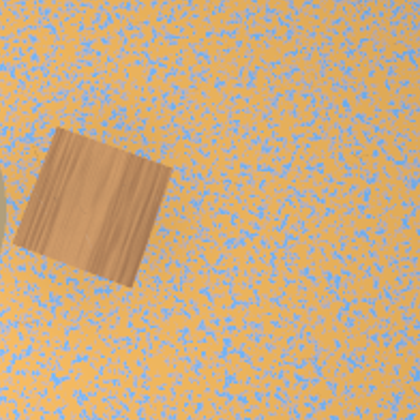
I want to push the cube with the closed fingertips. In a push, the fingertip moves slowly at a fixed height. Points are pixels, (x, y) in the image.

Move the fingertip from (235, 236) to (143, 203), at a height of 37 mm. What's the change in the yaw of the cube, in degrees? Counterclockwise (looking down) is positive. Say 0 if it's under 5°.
12
